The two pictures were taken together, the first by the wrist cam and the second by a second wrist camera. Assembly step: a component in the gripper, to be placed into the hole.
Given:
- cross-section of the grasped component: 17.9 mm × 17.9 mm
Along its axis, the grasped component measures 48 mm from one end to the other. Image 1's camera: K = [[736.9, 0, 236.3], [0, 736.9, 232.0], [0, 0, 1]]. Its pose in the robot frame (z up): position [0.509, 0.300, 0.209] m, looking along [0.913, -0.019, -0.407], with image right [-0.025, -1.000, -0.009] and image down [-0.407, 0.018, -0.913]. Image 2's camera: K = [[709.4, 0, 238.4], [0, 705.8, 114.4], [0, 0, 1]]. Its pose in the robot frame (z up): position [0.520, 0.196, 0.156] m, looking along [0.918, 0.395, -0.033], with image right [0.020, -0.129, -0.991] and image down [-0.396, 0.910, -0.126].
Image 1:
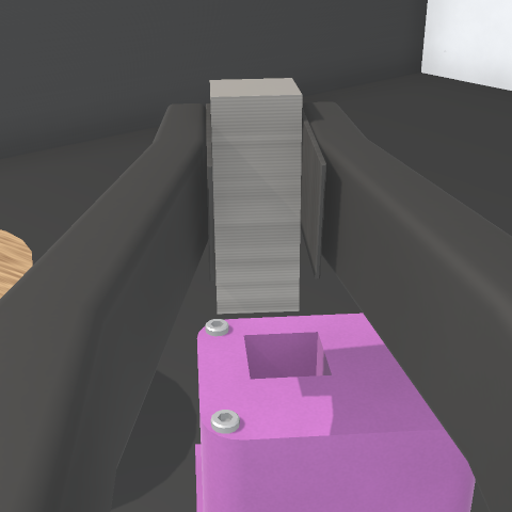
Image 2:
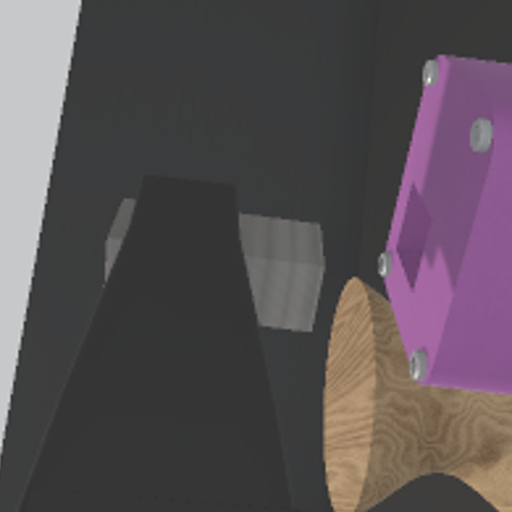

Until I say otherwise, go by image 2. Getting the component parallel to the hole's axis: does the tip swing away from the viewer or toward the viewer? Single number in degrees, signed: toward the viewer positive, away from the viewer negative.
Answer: -2
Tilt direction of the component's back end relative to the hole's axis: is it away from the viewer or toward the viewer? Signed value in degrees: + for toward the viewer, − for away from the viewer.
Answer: -2
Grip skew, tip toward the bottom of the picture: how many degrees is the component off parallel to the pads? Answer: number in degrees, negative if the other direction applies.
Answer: -1
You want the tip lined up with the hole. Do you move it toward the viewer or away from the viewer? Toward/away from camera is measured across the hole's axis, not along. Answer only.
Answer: away
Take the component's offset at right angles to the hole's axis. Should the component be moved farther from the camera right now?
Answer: Yes
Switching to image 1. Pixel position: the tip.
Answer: (255, 294)
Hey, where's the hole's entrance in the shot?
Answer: (285, 354)
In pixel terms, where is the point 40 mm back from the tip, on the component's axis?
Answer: (253, 122)
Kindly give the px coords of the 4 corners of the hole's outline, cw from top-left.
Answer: (243, 335), (317, 331), (331, 375), (250, 379)
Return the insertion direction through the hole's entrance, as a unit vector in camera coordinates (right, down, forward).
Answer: [0.01, 0.91, 0.41]
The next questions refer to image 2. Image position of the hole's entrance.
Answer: (412, 235)
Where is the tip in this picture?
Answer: (316, 276)
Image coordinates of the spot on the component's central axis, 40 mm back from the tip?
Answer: (145, 254)
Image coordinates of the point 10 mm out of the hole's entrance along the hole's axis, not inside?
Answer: (371, 230)
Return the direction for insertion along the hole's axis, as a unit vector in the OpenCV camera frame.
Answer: [0.99, 0.13, 0.03]
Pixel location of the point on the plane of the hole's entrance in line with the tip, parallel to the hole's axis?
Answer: (413, 288)
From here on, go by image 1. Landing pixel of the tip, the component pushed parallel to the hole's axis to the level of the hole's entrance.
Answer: (255, 377)
